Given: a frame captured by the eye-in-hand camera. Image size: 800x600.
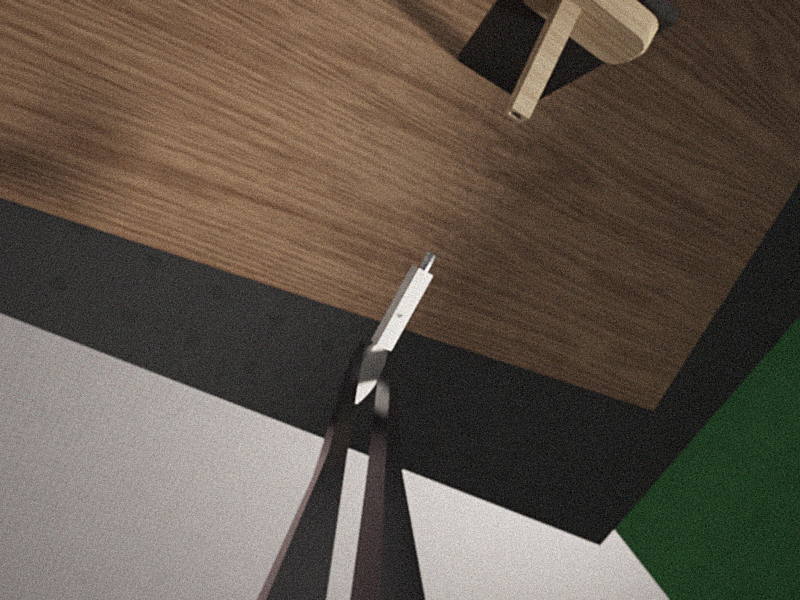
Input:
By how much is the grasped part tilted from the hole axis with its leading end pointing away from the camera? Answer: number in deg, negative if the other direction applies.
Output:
5

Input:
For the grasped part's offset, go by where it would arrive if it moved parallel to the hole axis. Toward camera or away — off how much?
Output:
3.4 mm toward the camera.

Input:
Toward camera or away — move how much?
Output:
3.4 mm away from the camera.

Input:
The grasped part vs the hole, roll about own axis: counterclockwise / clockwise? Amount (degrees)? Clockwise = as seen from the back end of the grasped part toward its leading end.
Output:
Unclear from this view: probably between 31° clockwise and 8° counterclockwise. I'd look again from closer, or from another side.
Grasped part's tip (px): (431, 253)
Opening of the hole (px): (515, 116)
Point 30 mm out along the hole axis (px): (484, 183)
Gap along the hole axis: 68.0 mm
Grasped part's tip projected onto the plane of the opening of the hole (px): (499, 104)
